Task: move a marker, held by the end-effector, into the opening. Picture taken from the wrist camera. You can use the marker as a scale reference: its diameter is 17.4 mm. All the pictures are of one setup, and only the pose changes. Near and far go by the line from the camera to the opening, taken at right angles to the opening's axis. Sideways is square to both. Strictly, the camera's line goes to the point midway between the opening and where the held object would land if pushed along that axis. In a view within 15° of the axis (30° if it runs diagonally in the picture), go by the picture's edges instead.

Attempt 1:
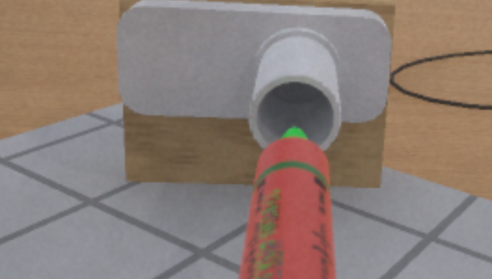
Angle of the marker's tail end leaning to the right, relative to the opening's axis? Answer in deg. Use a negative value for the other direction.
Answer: 0

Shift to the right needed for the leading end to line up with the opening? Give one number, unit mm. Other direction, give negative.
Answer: 0

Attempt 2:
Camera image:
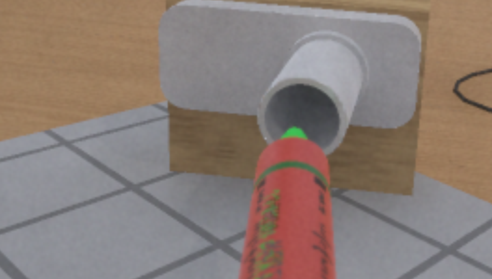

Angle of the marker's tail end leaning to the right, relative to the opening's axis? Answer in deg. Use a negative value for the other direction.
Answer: 9

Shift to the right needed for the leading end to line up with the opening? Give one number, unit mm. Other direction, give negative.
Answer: 1

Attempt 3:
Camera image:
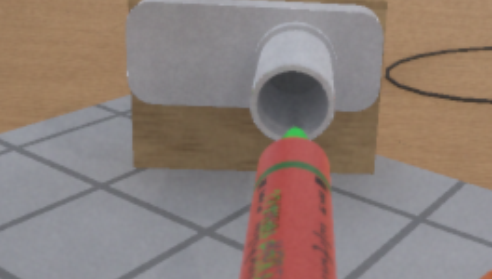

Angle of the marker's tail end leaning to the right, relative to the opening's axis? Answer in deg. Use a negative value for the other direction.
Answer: 0

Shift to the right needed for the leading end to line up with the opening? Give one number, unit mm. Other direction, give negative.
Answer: -1
